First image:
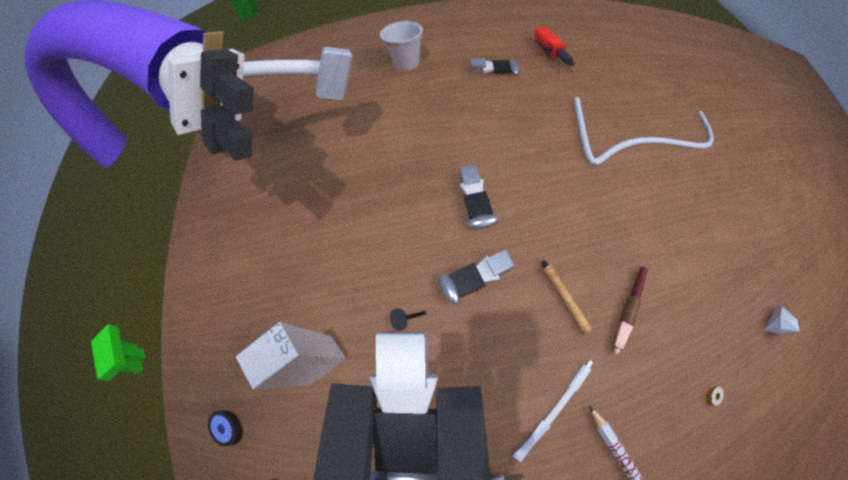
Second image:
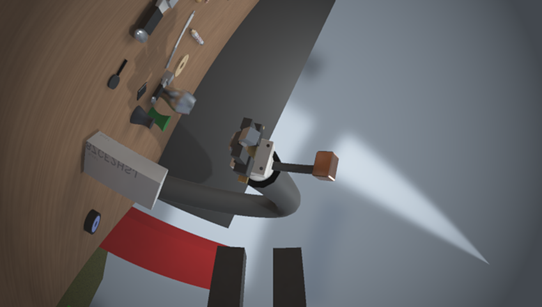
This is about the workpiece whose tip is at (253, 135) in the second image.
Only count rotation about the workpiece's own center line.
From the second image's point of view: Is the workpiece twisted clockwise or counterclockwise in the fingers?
clockwise
